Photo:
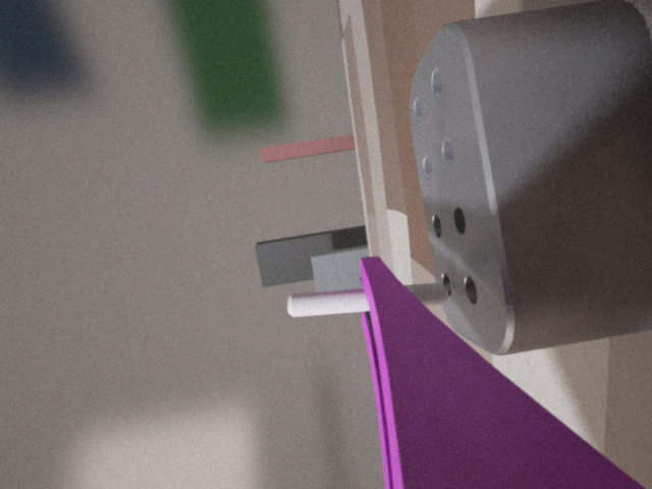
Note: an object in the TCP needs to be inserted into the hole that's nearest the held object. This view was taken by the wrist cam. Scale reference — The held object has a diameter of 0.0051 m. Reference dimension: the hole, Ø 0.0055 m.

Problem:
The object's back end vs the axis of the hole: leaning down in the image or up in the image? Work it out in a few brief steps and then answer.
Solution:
Tip at [445, 293]
30 mm back along its center line: [312, 303]
If it were straight, that would be at [314, 314]
The difference has a component of 11.2 px up in the image
At about 4.56 px/mm, that's 11.2 / 4.56 = 2.5 mm
Its back end leans asin(2.5 / 30) = 5° that way, so its tip points down in the image
So: Up

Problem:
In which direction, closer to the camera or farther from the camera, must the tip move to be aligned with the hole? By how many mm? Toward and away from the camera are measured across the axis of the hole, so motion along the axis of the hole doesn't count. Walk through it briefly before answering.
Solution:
Tip at [445, 293], hole at [446, 284]
Gap along the axis ≈ 1.9 mm
Pushed straight in, it lands at [453, 291]
Its miss has a component of 5.5 px closer to the camera
Scale that way ≈ 1.43 px/mm
Offset = 5.5 / 1.43 = 3.8 mm
So: Farther, 3.8 mm

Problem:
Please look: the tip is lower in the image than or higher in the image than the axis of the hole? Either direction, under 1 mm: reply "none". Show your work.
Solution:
Tip at [445, 293], hole at [446, 284]
Gap along the axis ≈ 1.9 mm
Pushed straight in, it lands at [453, 291]
Its miss has a component of 8.7 px down in the image
Scale that way ≈ 4.39 px/mm
Offset = 8.7 / 4.39 = 2.0 mm
So: Lower

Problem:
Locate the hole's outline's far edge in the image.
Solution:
[442, 284]

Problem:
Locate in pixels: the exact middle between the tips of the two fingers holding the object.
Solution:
[369, 288]

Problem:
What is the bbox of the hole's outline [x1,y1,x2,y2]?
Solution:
[442, 272, 451, 295]

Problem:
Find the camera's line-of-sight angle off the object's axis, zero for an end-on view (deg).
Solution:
70°

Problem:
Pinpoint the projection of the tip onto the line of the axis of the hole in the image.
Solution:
[438, 285]
